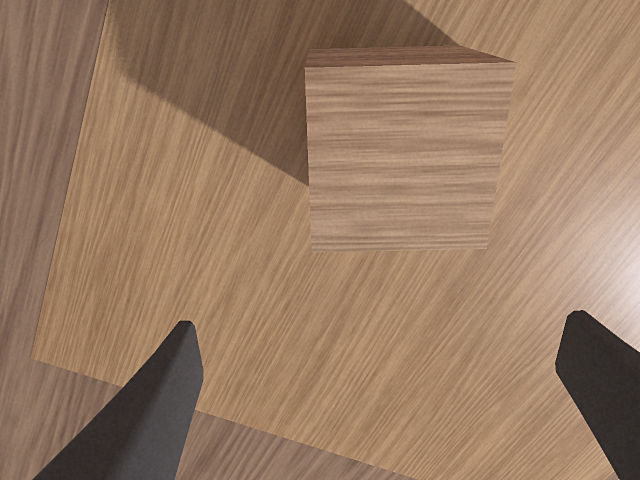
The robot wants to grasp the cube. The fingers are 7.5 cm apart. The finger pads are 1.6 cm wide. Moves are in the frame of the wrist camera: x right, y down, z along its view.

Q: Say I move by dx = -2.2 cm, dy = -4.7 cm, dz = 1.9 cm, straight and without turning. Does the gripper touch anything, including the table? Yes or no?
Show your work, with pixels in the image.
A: Path of the gripper's tip: [378, 344] to [279, 137]
Height above the table: 10.2 cm to 6.3 cm
Nothing is in the way.
Answer: No
